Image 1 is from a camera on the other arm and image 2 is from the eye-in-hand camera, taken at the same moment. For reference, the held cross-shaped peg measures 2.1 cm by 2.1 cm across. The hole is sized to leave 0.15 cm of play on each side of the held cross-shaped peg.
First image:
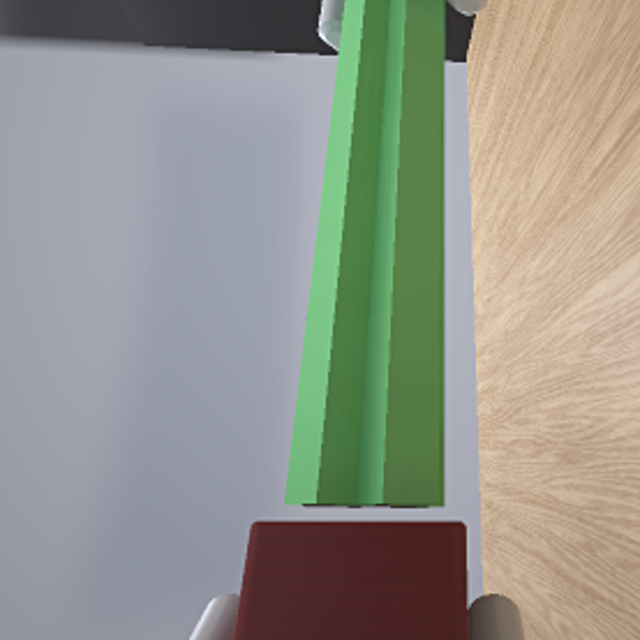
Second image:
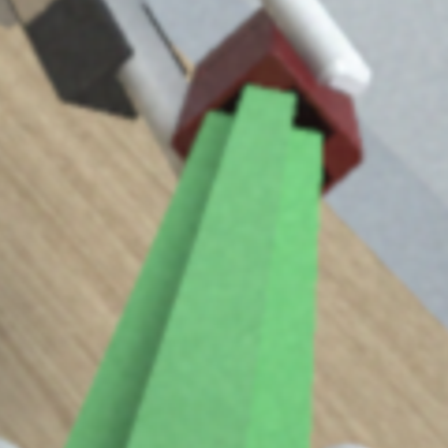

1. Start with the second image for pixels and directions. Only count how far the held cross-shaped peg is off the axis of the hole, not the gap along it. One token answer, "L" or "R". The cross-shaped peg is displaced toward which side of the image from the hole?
L
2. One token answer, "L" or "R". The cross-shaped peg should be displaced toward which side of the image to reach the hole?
R
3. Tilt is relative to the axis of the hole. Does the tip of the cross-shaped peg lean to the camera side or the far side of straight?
It leans to the far side, by 2.4°.
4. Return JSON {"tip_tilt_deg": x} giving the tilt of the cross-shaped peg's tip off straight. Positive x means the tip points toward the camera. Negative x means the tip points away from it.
{"tip_tilt_deg": -2.4}
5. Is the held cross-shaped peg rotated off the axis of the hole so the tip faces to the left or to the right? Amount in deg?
Right, 3.0°
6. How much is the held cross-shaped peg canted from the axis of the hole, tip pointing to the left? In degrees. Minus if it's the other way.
-3.0
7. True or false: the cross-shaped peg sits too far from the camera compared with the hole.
False
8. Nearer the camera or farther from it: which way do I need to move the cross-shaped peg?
Farther from it.
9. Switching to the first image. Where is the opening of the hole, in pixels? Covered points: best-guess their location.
(367, 528)
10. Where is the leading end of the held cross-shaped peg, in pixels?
(366, 506)
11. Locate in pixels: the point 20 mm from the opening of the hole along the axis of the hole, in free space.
(376, 383)
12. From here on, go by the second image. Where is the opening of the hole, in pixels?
(267, 150)
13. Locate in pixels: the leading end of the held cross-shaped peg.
(260, 147)
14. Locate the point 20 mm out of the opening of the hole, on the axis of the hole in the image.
(264, 198)
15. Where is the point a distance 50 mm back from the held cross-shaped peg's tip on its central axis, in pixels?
(231, 280)
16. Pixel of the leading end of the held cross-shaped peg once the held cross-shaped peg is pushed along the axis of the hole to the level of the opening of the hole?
(261, 142)
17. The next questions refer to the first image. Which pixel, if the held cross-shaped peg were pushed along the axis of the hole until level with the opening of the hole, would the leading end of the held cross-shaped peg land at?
(365, 527)
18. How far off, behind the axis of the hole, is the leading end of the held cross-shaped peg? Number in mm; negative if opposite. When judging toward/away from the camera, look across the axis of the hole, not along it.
-1.8
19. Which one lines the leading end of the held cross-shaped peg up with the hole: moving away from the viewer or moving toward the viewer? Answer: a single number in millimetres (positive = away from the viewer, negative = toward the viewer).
1.8
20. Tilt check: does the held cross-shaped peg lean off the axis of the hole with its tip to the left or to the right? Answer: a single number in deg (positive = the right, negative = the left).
0.0
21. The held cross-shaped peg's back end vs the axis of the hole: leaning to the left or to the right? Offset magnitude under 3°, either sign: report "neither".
neither
